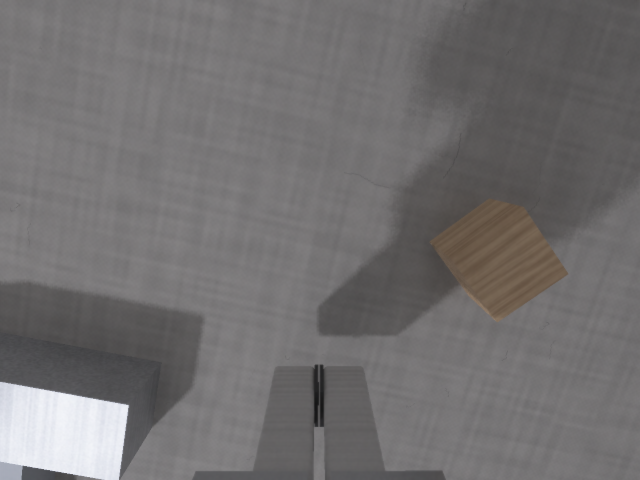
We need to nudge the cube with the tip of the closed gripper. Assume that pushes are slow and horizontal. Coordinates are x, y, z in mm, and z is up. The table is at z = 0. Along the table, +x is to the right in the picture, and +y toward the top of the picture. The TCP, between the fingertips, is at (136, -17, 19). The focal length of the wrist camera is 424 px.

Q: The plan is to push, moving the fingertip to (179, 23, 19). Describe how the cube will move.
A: It slides, and turns clockwise by about 25° (seen from above).

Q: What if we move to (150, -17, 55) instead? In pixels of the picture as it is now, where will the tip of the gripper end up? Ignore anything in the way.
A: (375, 458)

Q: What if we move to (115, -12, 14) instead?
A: (255, 356)
